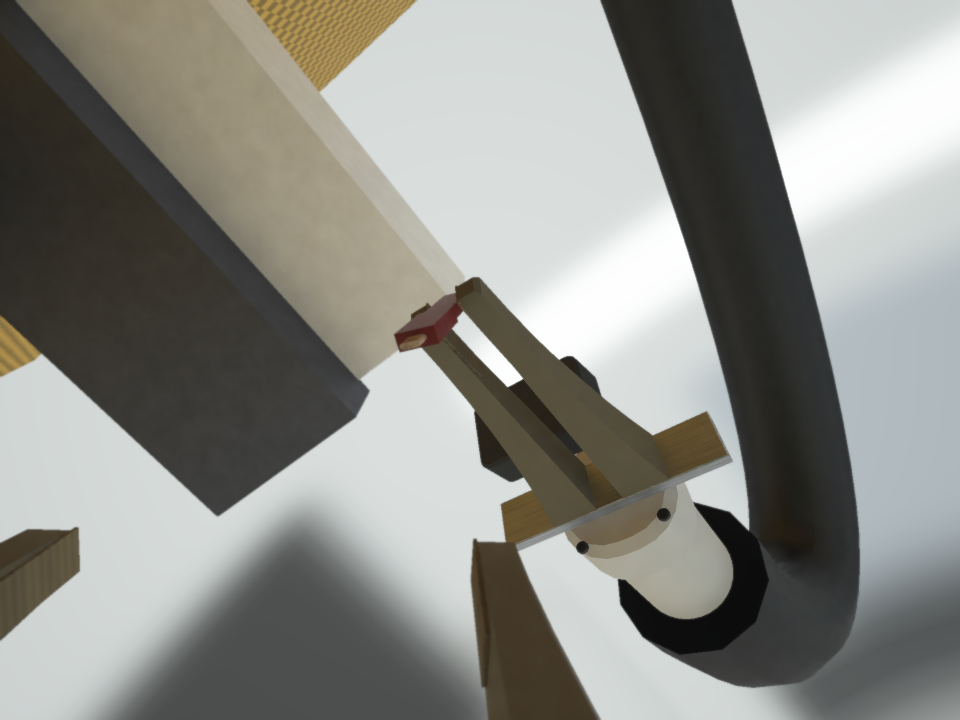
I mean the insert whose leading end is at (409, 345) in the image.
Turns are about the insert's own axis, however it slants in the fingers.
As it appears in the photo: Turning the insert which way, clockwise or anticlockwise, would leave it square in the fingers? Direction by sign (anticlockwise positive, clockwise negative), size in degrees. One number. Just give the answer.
16.0
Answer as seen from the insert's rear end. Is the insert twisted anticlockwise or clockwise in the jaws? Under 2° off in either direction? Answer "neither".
Anticlockwise
